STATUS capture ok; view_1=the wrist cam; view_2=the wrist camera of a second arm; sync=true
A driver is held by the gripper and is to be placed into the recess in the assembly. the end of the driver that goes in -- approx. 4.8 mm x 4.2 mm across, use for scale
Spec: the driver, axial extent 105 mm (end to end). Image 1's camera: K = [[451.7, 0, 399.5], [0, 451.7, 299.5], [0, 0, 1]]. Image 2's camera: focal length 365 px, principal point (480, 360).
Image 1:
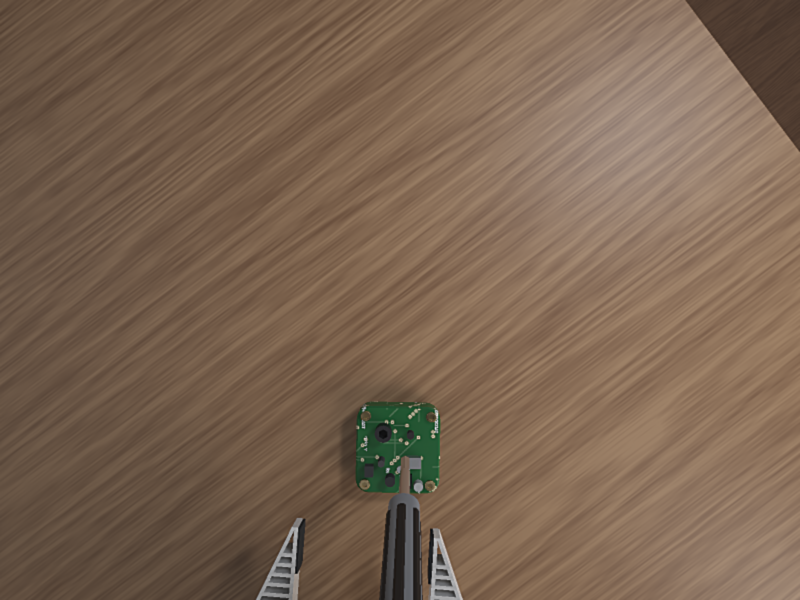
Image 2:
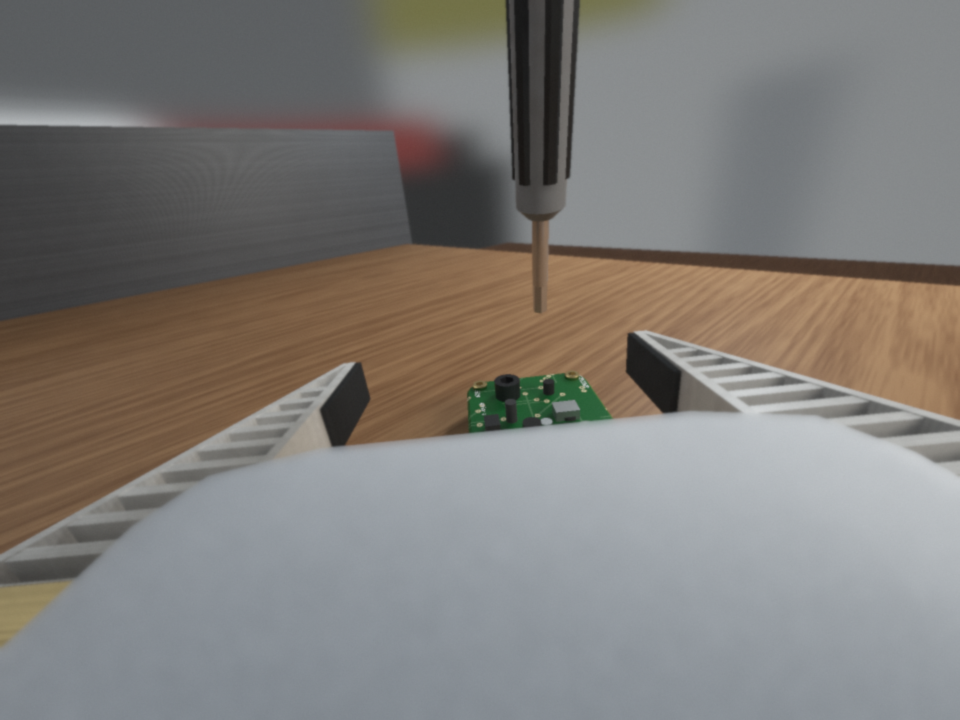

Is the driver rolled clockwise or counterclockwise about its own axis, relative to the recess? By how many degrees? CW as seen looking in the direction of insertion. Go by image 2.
Unclear from this view: somewhere between 20° clockwise and 8° counterclockwise. I'd look again from closer, or from another side.
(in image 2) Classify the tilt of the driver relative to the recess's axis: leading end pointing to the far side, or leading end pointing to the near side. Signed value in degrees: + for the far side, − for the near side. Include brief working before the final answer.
If it were straight, the driver would be seen about 72° from end-on
It's seen about 57° from end-on
Its rear end leans 72 - 57 = 15° to the near side, so its leading end points to the far side
Final answer: +15
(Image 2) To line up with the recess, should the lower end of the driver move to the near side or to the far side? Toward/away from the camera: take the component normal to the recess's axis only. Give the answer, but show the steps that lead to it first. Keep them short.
Image 2: leading end at (539, 310), recess at (506, 380)
Image 1: leading end at (405, 459), recess at (383, 434)
Let g be the gap along the axis, d the offset away from image 2's camera, and s the offset to the right in image 2
s ≈ 12.7 mm
In image 2 it looks 22.5 mm out along the axis: 0.88 g + 0.48 d - 0.03 s = 22.5
In image 1 it looks 10.8 mm out along the axis: 0.29 g - 0.96 d + 0.04 s = 10.8
Solving: g = 27.3 mm, d = -2.5 mm
Final answer: far side
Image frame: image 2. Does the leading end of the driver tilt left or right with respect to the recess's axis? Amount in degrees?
1° left
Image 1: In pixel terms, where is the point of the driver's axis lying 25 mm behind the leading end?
(404, 492)
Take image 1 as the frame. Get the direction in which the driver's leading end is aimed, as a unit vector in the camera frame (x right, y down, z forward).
[0.03, -0.25, 0.97]
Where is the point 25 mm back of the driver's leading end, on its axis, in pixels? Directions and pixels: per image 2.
(540, 236)
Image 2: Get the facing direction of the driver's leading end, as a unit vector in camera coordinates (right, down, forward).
[0.10, 0.76, 0.64]
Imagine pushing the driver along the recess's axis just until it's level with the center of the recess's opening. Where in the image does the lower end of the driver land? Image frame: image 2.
(541, 382)
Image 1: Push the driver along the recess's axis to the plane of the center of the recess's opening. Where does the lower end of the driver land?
(404, 442)
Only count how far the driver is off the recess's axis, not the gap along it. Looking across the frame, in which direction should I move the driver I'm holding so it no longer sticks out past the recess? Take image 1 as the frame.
To the left.
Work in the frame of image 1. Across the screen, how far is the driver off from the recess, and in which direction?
12.3 mm to the right
